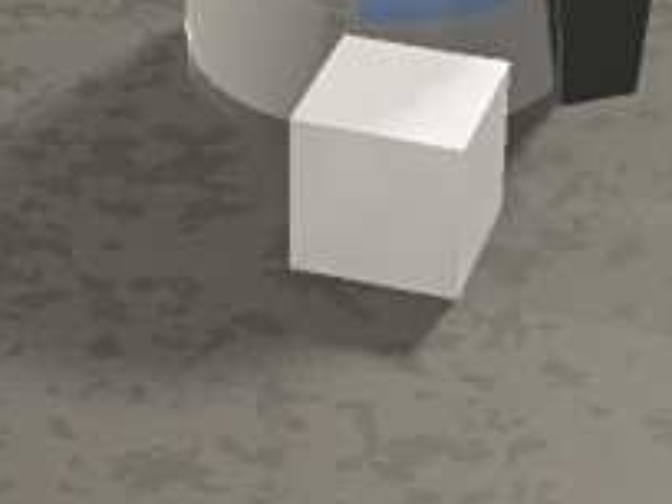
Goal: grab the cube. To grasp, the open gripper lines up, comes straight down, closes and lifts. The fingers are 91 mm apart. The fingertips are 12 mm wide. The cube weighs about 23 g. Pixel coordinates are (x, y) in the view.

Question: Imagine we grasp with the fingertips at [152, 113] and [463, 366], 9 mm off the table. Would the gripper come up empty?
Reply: Yes.
